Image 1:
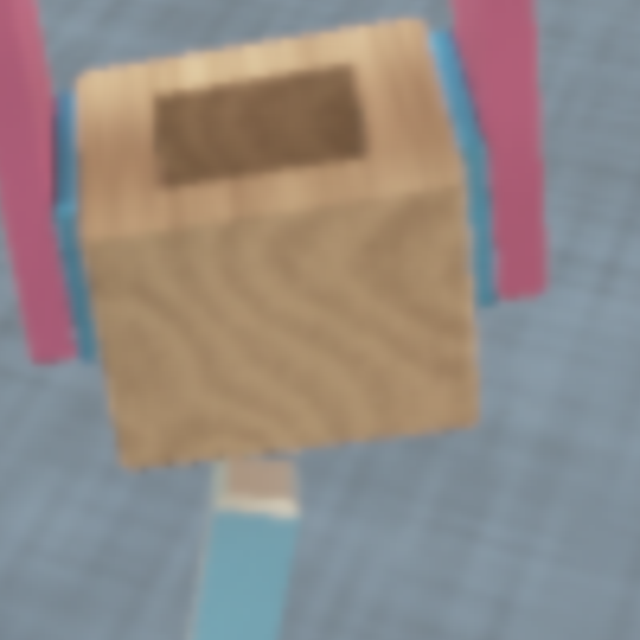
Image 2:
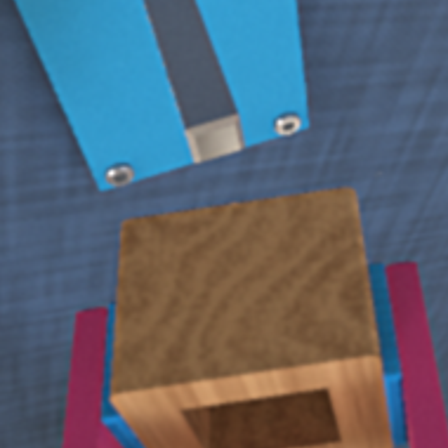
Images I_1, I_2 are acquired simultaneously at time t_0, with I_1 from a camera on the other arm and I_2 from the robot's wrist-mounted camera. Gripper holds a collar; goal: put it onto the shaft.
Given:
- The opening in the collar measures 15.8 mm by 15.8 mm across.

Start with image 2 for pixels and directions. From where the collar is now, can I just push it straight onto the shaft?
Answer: No. Tilt the collar's tail end 14 degrees to the right and 3 degrees away from the viewer, pivoting on its leading end. Turn it 3 degrees clockwise, as seen from its tail end. Move the collar 4.7 mm toward the viewer. Then push it straight on.

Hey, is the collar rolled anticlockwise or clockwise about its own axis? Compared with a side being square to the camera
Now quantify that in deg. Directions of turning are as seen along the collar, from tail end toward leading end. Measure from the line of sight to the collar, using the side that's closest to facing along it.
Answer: 8 degrees anticlockwise
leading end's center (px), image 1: [286, 355]
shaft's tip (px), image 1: [258, 478]
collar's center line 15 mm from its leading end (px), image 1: [266, 196]
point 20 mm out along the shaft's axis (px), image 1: [291, 289]
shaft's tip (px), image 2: [217, 143]
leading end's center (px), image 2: [256, 262]
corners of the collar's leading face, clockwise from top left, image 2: [118, 218], [354, 183], [371, 299], [175, 328]
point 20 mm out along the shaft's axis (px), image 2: [260, 266]
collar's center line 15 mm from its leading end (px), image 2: [262, 373]
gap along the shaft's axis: 16.6 mm
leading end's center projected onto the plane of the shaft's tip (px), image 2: [222, 163]
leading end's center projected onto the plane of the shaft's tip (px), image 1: [258, 511]
